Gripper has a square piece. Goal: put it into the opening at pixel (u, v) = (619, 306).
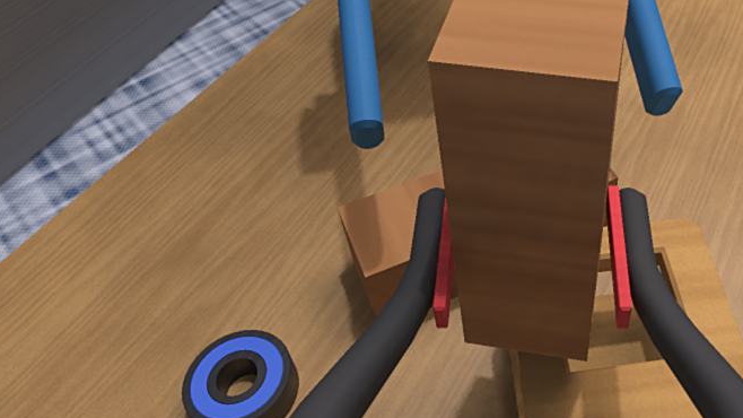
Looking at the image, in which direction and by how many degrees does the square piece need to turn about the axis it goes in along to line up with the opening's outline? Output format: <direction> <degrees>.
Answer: counterclockwise 17.6

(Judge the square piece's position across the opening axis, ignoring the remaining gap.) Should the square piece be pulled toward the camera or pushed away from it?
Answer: pushed

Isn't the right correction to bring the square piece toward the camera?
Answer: No

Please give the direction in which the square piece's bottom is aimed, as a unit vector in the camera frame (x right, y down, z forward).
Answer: [0.00, 0.71, 0.70]

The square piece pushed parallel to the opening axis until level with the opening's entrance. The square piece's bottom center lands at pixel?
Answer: (535,315)

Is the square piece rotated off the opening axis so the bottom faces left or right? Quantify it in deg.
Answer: 0.0°

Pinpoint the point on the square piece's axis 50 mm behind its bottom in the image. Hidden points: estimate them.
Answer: (536,156)

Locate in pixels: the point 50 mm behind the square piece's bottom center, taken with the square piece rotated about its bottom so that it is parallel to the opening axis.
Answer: (536,156)

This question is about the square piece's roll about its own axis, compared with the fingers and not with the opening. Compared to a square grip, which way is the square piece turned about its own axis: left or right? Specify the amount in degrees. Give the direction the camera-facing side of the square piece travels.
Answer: left, 9.6°

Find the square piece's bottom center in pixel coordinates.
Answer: (535,298)

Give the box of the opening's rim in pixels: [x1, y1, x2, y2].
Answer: [550, 250, 695, 369]

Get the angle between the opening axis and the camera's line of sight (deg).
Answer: 32.3°

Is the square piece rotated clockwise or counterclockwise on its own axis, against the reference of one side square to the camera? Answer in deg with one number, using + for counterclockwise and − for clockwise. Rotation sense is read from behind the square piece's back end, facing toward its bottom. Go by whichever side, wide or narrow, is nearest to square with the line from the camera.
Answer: -9.1

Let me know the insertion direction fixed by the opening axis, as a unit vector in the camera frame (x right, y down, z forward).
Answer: [0.00, 0.71, 0.70]

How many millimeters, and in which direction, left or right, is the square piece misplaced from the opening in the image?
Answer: 21 mm, left

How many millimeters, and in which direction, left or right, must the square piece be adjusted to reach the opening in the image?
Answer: 21 mm, right
